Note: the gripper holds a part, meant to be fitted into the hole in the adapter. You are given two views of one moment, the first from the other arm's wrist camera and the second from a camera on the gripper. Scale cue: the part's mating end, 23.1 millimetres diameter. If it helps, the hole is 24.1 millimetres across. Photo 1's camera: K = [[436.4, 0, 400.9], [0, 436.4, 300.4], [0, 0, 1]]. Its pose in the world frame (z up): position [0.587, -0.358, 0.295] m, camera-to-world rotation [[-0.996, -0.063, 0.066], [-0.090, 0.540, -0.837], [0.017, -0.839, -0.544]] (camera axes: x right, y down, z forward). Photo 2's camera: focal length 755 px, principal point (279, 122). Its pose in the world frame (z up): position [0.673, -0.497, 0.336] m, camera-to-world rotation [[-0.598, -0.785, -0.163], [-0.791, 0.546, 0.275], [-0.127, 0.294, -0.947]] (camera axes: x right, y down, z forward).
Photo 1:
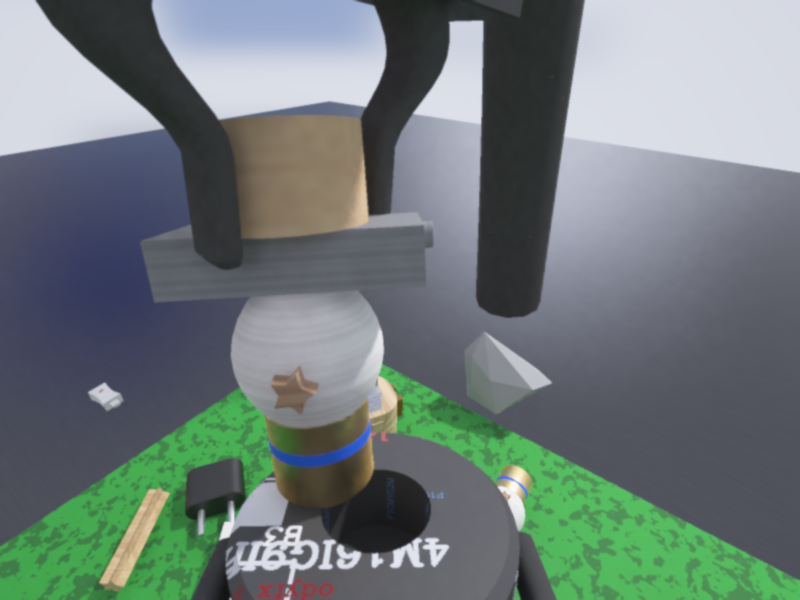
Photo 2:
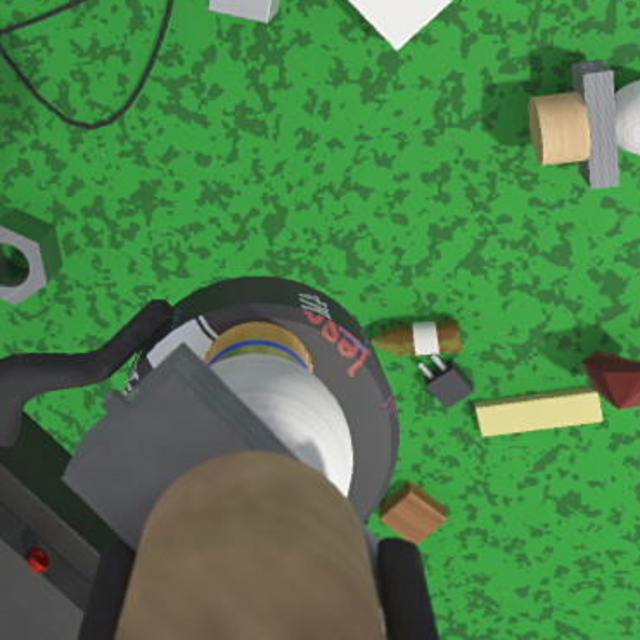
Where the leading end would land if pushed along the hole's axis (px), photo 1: (326, 476)
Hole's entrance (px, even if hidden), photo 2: (263, 443)
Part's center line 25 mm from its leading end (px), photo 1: (314, 380)
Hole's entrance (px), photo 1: (376, 506)
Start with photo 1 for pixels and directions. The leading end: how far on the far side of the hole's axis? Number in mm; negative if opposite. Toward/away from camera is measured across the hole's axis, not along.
11
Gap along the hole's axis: 1 mm
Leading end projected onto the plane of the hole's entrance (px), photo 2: (257, 372)
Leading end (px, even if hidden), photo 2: (257, 374)
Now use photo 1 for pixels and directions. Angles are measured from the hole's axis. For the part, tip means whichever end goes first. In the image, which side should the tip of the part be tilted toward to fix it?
Left
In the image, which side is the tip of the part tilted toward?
Right
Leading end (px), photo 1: (326, 473)
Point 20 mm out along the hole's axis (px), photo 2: (267, 501)
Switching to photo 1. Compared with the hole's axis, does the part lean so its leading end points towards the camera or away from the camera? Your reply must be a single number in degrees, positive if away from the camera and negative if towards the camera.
-0.7
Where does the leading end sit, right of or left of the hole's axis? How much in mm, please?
11 mm left
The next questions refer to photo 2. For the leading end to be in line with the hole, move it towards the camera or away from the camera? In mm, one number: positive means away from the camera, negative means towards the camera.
16
